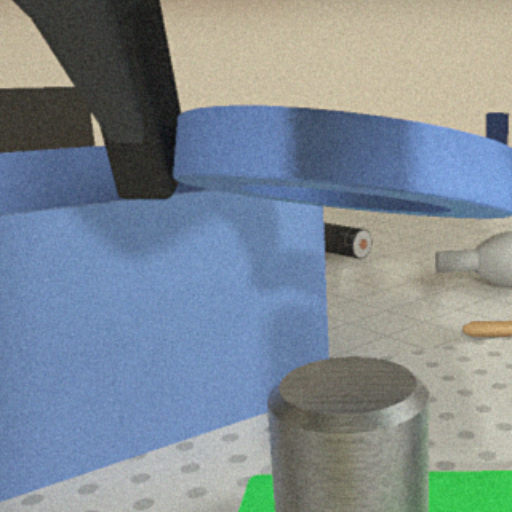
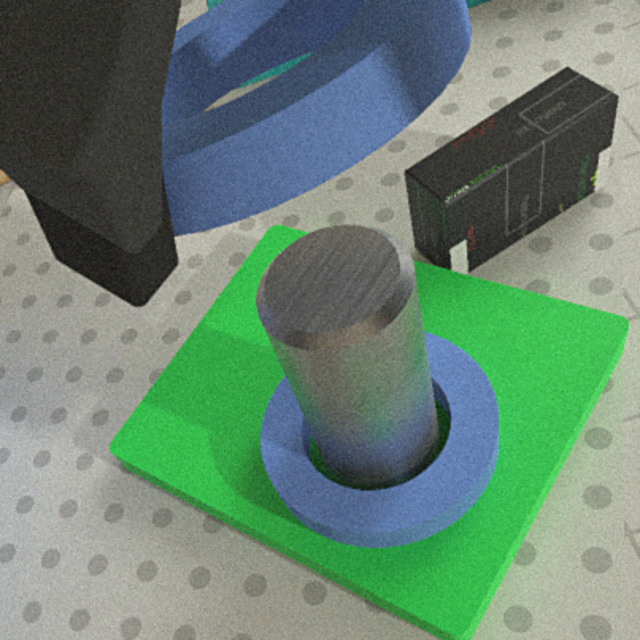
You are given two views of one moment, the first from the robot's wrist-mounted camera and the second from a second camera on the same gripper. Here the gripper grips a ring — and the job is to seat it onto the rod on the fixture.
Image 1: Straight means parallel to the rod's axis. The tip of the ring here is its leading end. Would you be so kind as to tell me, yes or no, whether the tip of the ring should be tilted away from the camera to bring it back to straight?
Yes

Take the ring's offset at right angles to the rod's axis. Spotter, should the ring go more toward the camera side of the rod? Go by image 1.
Yes

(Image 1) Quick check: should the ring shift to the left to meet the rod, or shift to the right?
It should shift to the left.

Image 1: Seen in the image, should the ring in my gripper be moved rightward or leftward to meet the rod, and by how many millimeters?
Leftward, 0.6 mm

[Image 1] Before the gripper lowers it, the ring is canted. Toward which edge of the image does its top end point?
Right

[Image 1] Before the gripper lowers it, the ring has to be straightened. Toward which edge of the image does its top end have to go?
Left
